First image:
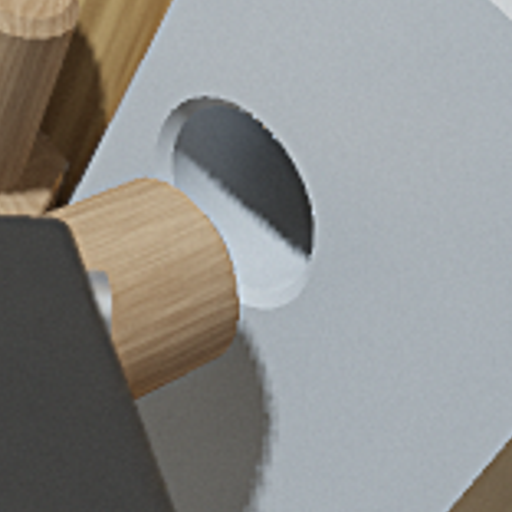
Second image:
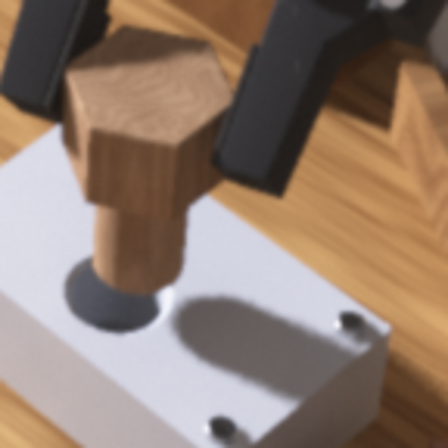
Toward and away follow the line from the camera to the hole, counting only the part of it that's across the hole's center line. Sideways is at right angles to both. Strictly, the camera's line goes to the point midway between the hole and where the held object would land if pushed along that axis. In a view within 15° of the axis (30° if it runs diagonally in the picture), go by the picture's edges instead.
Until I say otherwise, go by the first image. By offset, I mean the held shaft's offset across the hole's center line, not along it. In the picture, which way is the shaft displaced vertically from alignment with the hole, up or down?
Down

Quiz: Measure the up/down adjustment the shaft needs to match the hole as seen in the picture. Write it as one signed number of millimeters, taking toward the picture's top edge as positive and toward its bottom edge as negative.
+3.4 mm

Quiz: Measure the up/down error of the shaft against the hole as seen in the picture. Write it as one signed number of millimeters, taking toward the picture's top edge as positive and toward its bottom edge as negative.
-3.4 mm
